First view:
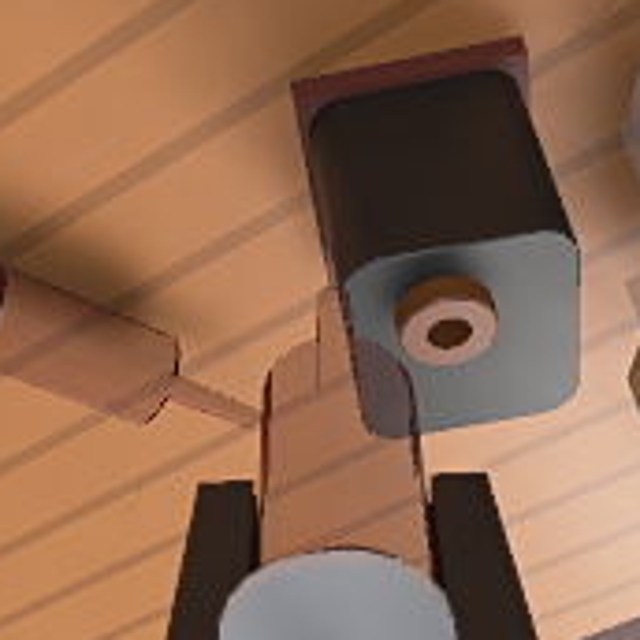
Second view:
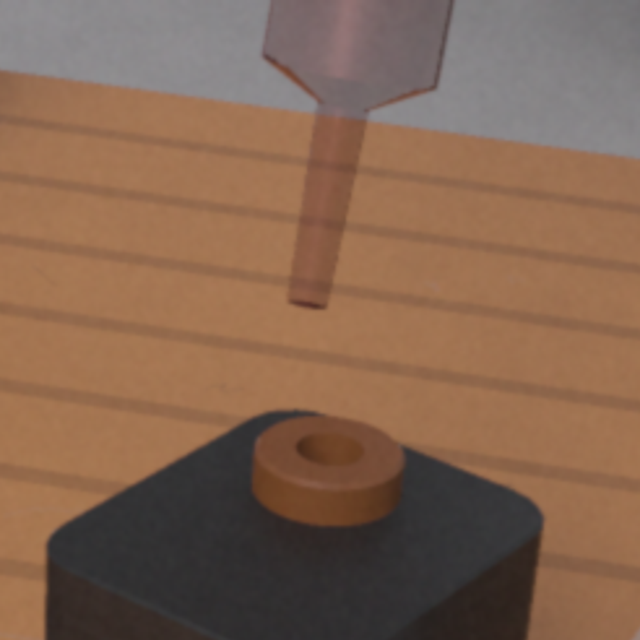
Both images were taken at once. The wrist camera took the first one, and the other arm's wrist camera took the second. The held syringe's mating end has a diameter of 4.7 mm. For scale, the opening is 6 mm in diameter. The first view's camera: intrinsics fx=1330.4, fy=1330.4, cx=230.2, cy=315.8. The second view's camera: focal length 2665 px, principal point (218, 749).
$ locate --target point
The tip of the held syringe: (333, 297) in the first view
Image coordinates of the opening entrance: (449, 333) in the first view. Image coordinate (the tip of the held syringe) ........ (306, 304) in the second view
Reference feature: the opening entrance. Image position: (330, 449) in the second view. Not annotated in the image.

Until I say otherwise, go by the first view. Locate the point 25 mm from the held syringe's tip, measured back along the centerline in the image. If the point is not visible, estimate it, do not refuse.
(338, 420)
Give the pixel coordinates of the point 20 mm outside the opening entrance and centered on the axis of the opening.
(481, 457)
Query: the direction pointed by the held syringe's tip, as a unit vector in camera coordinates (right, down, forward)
[0.04, -0.52, 0.85]
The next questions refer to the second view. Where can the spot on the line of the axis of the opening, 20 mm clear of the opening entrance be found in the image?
(349, 234)
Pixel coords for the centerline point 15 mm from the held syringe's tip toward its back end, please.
(336, 141)
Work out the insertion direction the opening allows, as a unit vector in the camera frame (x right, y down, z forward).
[-0.05, 0.82, 0.57]
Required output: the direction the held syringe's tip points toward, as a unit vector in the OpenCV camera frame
[-0.17, 0.93, 0.33]
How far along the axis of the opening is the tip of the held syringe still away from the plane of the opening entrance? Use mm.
4.0 mm
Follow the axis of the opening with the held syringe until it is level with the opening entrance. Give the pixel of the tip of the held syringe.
(303, 344)
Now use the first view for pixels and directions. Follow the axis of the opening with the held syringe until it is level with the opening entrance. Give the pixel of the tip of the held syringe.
(329, 273)
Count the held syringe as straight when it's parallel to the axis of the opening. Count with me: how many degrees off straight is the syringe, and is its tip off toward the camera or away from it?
16 degrees, away from the camera.
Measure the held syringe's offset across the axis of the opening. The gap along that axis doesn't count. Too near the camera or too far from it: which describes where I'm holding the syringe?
Too near the camera.
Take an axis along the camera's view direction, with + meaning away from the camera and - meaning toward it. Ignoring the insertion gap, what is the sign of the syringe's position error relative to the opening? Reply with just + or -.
-
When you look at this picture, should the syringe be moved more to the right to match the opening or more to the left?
right
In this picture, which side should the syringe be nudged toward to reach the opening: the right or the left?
It should be nudged toward the right.
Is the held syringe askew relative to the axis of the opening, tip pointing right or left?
right
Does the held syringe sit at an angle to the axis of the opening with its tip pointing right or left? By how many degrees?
3° right
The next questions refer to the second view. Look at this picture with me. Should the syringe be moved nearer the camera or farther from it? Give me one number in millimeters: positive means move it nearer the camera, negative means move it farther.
+20.0 mm
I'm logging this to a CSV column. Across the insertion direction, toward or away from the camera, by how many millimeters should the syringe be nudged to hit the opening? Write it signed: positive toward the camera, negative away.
20.0
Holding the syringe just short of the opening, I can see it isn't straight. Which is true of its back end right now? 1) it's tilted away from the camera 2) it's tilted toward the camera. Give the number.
1
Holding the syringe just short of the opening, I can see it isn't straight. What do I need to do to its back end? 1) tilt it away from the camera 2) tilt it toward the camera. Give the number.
2
